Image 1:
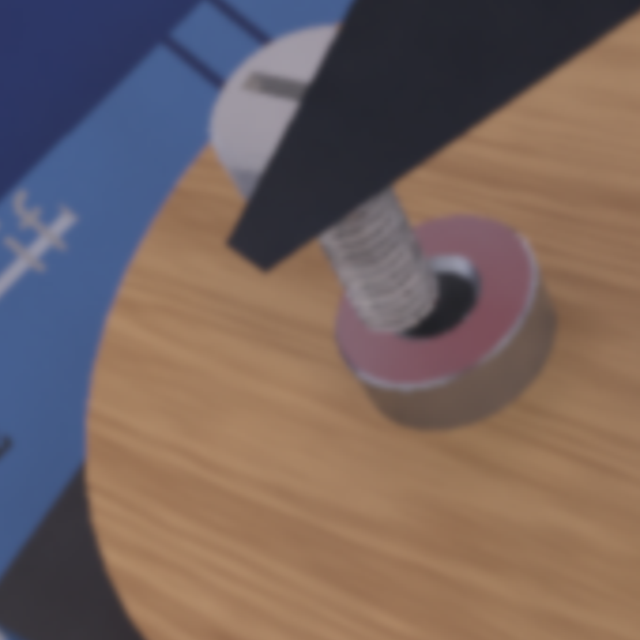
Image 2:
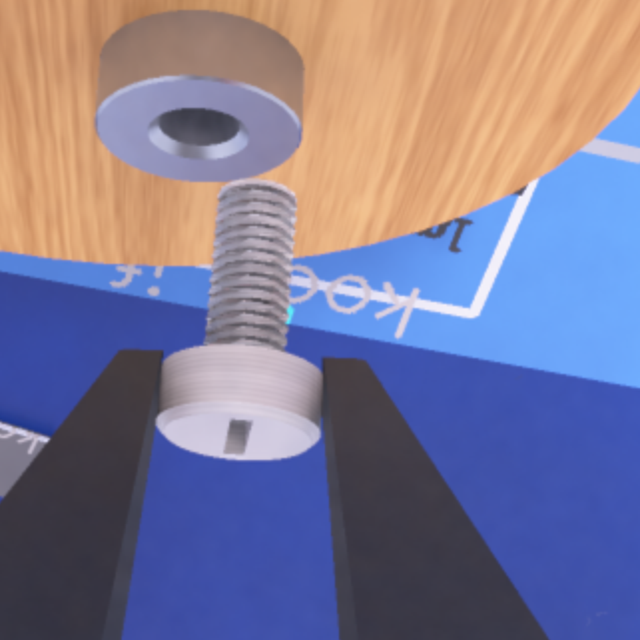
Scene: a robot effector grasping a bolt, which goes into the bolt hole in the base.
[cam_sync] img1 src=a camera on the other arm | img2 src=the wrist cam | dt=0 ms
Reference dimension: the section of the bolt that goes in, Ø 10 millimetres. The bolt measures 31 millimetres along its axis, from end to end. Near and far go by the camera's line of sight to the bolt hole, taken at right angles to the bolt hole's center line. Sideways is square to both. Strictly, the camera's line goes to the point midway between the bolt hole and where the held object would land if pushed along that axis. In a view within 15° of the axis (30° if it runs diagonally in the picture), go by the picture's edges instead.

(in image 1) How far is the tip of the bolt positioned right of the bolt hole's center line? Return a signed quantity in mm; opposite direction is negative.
-3.6
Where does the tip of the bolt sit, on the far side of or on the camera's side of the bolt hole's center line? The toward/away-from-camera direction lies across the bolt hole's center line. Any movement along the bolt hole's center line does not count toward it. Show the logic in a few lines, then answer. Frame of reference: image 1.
Image 1: tip at [398, 300], bolt hole at [431, 297]
Image 2: tip at [257, 195], bolt hole at [198, 134]
Let g be the gap along the axis, d the offset away from image 1's camera, and s the offset to the right in image 1
s ≈ -3.6 mm
In image 1 it looks 1.6 mm out along the axis: 0.7 g + 0.71 d + 0.01 s = 1.6
In image 2 it looks 7.7 mm across the axis (right is positive): -0.57 d - 0.82 s = 7.7
Solving: g = 10.8 mm, d = -8.3 mm
Answer: camera's side
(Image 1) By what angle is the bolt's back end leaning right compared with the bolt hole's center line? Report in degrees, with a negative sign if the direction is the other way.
2
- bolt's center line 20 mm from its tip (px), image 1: [334, 173]
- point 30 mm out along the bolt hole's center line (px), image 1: [338, 121]
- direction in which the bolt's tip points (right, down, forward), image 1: [0.37, 0.45, 0.81]
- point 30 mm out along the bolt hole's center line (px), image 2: [186, 352]
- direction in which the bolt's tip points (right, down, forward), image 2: [0.07, -0.93, 0.37]
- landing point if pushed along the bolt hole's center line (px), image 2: [260, 119]
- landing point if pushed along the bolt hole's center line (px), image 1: [429, 356]
